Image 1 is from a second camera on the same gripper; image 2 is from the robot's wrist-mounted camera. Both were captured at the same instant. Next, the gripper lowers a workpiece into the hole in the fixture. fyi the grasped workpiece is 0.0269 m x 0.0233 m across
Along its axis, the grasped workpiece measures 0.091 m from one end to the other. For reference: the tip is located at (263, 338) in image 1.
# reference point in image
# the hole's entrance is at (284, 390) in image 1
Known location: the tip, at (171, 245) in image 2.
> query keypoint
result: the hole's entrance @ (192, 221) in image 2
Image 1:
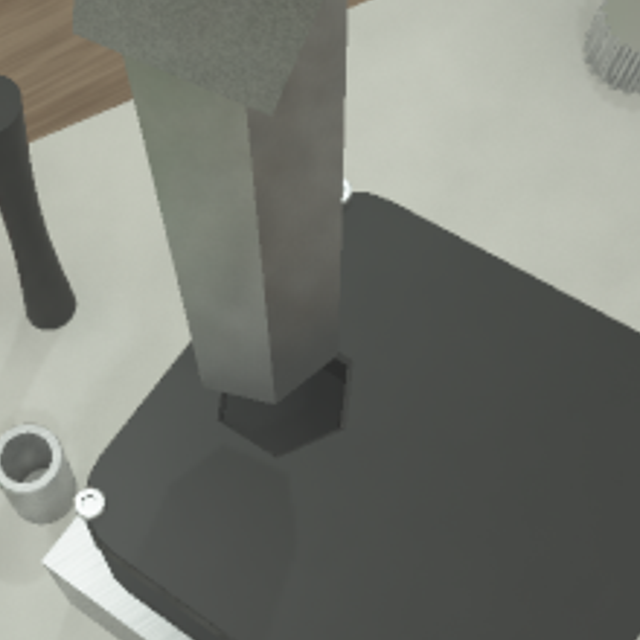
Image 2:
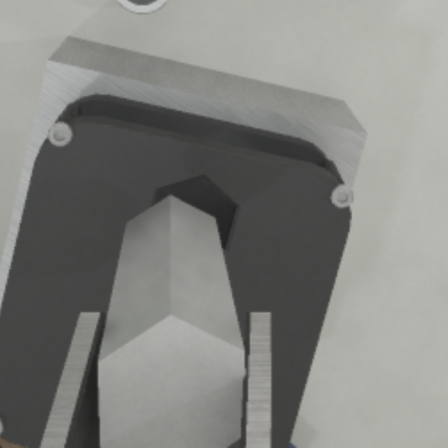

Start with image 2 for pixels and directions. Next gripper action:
Tilt the workpiece's back end 8 deg away from the camera, pivoting on its tip. Turn it 15 deg clockwise, as seen from its back end. Move the workpiece 5.5 mm right and 4.2 mm away from the camera. Then slide it straight in.
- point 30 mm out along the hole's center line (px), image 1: (299, 311)
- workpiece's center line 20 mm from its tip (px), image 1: (254, 265)
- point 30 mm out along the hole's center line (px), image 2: (192, 265)
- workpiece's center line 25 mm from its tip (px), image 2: (172, 274)
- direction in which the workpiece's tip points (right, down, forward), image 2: [-0.12, -0.01, 0.99]
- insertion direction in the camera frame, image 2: [-0.10, -0.15, 0.98]
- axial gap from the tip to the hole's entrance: 27.2 mm
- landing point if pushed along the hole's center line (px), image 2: (173, 208)
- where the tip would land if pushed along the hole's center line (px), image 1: (254, 406)
